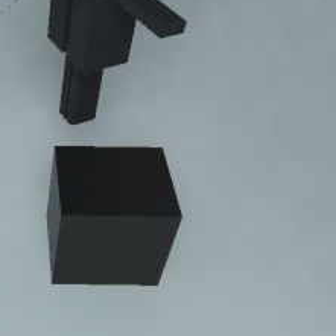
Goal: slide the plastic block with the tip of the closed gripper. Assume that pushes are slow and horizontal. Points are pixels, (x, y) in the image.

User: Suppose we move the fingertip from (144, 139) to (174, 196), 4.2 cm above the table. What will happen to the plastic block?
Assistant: It slides, and turns clockwise by about 40° (seen from above).
